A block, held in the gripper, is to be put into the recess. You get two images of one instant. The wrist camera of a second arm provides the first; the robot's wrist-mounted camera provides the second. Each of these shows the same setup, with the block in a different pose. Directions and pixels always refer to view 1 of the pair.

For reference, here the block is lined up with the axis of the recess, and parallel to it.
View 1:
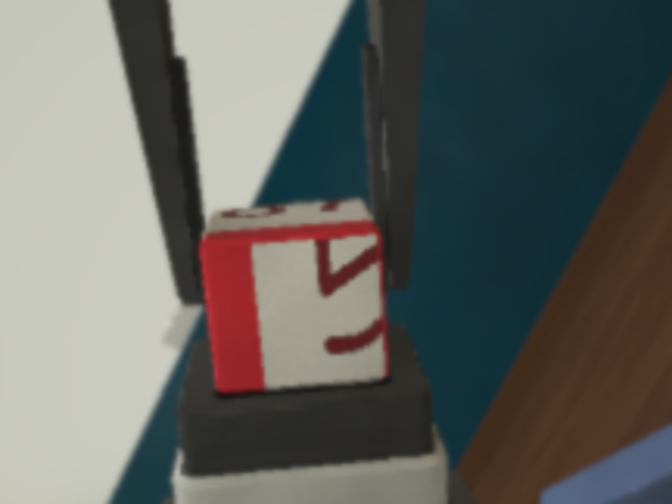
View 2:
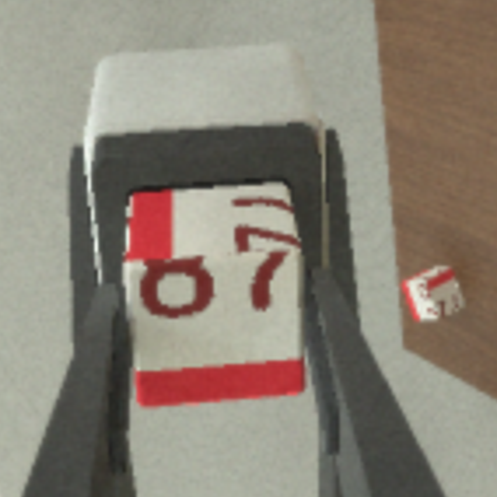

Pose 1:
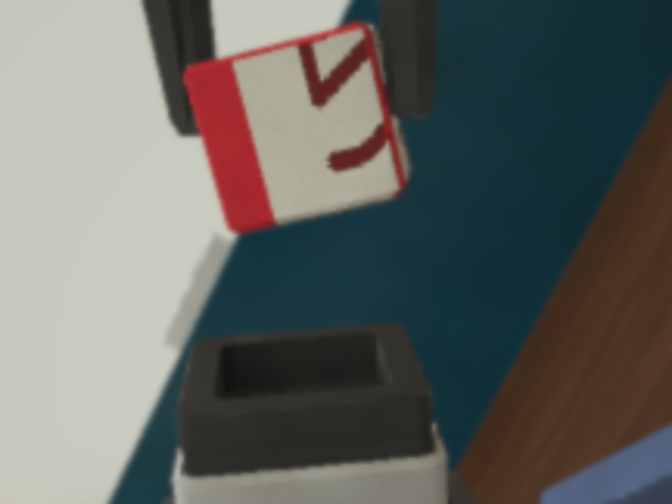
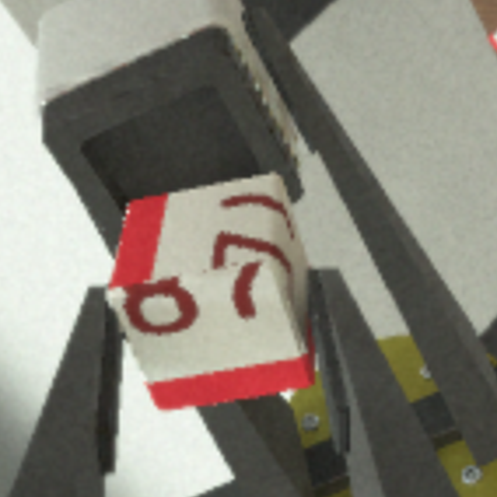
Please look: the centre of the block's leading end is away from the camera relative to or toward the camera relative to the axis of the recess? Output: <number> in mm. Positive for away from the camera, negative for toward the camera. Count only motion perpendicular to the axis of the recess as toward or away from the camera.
-1.3
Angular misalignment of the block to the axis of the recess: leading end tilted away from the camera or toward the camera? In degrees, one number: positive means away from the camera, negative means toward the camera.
-3
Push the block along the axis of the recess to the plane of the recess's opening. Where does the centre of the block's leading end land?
(337, 363)
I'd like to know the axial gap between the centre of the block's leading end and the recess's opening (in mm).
22.2

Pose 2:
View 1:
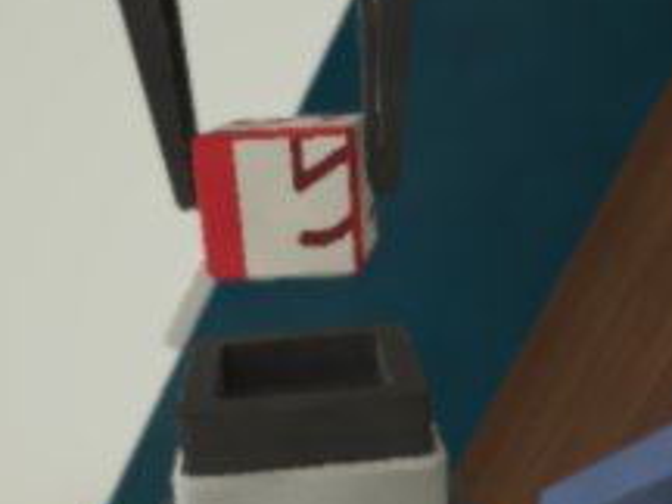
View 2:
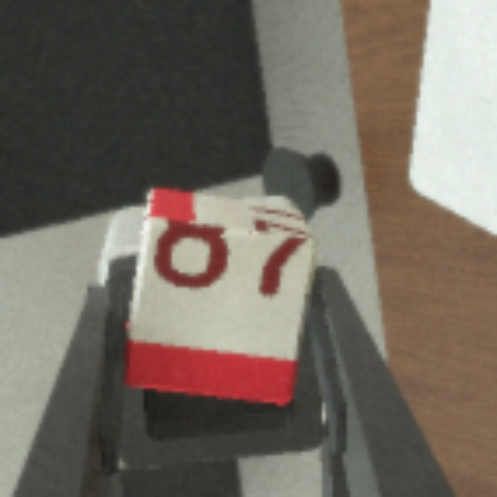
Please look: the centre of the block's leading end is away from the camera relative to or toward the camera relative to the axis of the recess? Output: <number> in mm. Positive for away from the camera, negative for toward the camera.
17.7
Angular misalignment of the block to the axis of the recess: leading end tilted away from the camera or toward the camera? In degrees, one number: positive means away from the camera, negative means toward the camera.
0
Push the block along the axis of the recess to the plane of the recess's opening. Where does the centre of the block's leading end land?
(301, 326)
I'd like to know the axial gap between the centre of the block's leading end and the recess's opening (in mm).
10.6

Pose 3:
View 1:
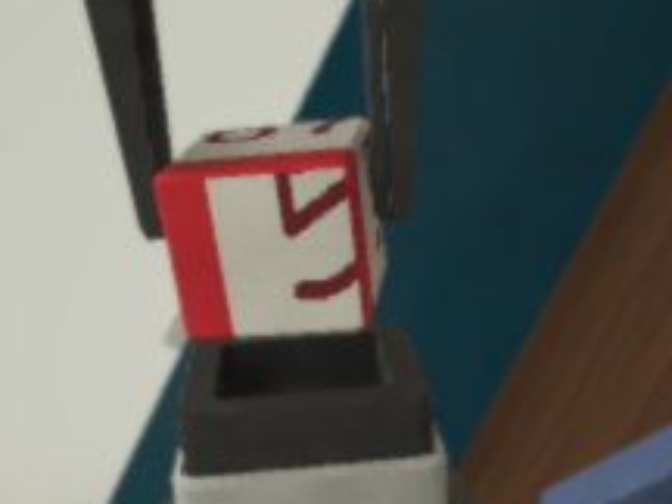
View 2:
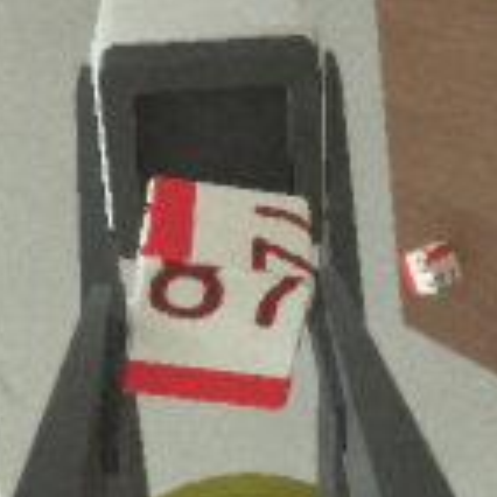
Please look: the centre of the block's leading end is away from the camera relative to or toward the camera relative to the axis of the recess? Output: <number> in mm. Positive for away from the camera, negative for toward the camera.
-8.6
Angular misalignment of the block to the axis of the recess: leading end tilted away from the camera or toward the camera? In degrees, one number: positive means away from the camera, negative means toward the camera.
6
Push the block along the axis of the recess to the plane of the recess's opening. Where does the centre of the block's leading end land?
(299, 384)
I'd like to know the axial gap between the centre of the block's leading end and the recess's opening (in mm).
11.3

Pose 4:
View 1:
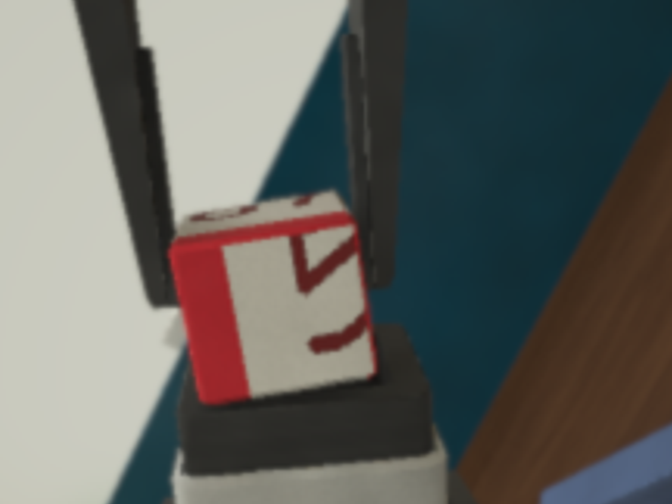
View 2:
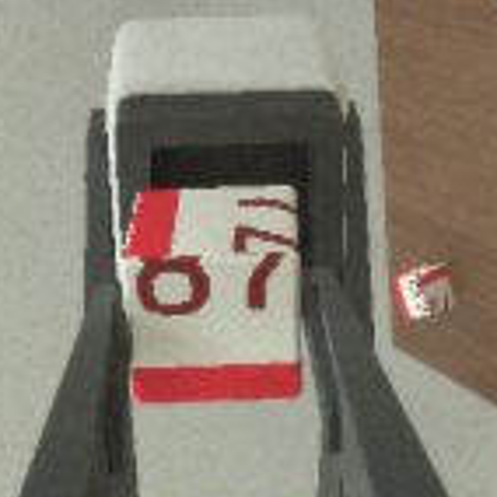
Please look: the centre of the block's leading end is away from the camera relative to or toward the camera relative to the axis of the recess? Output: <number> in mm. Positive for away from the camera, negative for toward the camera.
-5.0
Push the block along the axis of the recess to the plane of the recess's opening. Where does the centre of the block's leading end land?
(287, 376)
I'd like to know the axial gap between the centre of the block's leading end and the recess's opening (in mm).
1.6
